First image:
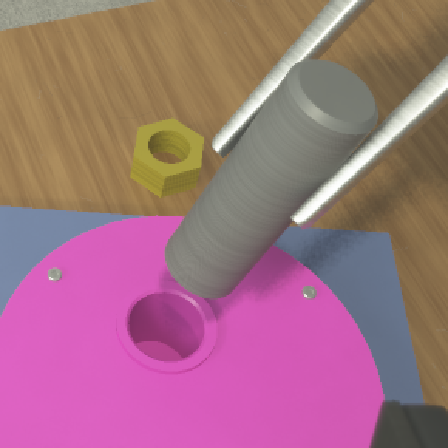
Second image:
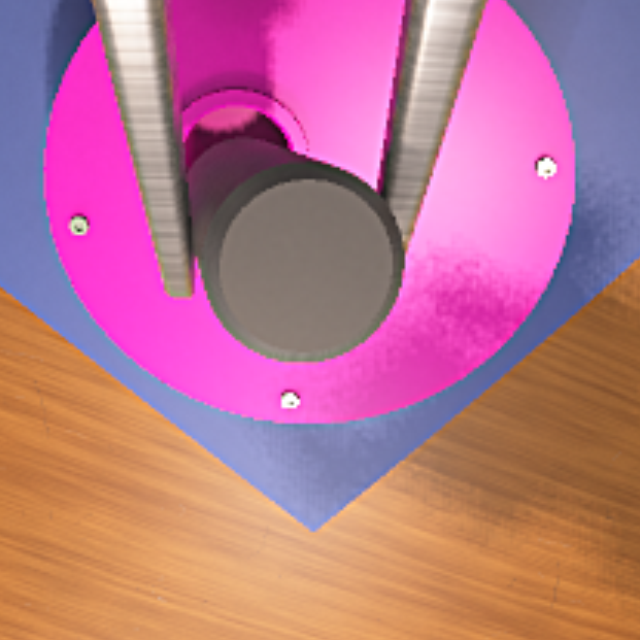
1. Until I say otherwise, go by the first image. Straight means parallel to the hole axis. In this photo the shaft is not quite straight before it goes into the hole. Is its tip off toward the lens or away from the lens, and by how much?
Toward the lens, 7°
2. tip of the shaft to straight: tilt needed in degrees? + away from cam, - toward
+7°
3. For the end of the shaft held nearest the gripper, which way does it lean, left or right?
right
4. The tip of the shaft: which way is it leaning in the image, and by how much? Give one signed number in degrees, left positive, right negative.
13°
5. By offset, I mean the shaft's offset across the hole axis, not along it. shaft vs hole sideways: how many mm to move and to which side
5 mm, left
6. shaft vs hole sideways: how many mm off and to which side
5 mm, right
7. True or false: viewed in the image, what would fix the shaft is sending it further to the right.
False
